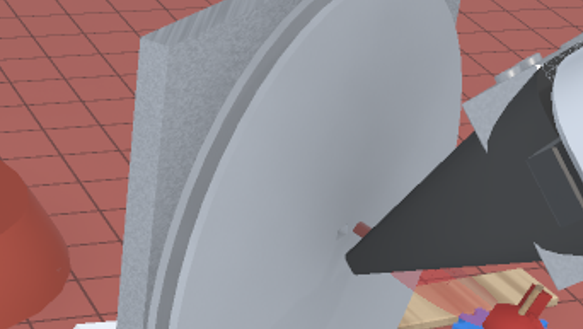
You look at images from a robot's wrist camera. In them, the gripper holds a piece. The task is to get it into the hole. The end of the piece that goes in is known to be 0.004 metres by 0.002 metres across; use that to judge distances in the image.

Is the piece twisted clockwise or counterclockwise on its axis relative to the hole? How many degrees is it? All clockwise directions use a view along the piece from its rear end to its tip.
Hard to tell from this view: probably between 48° clockwise and 8° clockwise. A closer look or another angle would help.
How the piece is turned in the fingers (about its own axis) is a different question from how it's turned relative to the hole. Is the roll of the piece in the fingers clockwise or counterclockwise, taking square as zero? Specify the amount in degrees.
Can't tell exactly from this view: somewhere between 39° clockwise and 2° counterclockwise. I'd look again from closer, or from another side.
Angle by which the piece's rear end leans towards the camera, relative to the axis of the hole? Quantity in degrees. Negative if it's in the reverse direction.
-16
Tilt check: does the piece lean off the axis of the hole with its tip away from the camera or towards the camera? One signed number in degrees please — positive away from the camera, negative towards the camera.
-16
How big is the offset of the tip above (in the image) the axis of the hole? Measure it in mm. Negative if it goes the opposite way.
+2
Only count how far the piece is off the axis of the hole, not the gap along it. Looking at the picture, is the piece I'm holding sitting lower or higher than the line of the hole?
higher
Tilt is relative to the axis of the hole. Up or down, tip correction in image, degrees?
Down 13°
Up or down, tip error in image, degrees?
Up 13°
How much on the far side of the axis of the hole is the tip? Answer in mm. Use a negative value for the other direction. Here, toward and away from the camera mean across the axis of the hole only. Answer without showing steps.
+3
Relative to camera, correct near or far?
Near
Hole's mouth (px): [342, 232]
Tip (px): [356, 226]
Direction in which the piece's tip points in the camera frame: [-0.81, -0.57, 0.15]
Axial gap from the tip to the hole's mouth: 1 mm
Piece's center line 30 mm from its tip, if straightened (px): [486, 274]
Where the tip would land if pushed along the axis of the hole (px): [351, 224]
